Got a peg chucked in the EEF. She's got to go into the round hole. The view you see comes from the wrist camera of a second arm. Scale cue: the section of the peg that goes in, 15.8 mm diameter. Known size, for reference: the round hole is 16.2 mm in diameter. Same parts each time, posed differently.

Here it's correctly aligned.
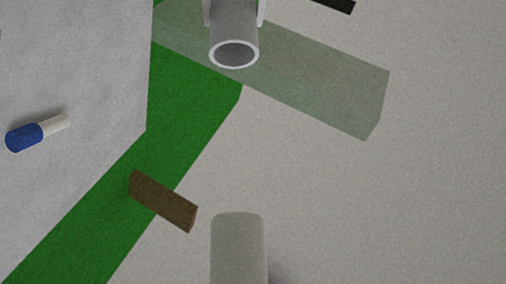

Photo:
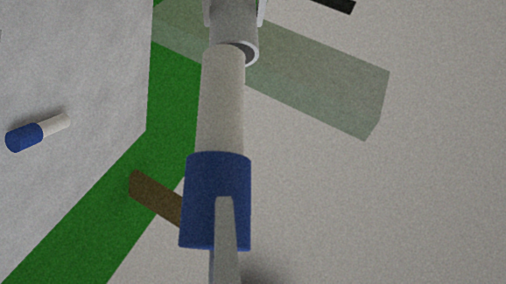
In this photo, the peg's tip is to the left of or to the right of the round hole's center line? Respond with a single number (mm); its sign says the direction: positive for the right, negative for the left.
-4
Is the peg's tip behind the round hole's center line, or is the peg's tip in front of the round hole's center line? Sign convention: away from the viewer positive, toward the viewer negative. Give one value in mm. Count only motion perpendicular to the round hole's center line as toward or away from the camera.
-5
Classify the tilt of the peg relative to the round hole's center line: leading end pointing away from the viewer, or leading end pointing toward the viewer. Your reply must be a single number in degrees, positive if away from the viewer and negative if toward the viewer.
-5
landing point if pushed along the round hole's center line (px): [224, 47]
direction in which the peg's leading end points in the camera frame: [0.06, -0.87, 0.48]
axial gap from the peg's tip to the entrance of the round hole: 3 mm

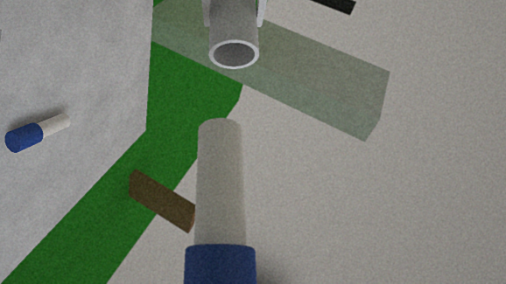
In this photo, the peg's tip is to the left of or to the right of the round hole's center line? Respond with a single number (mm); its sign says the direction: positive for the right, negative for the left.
-5
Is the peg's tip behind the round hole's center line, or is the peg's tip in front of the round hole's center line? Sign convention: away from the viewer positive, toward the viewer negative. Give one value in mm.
+5
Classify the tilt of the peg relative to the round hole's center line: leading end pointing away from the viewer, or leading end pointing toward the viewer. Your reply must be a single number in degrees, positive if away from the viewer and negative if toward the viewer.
0
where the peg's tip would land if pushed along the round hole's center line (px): [220, 62]
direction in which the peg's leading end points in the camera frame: [0.01, -0.83, 0.56]
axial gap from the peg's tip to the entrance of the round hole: 28 mm
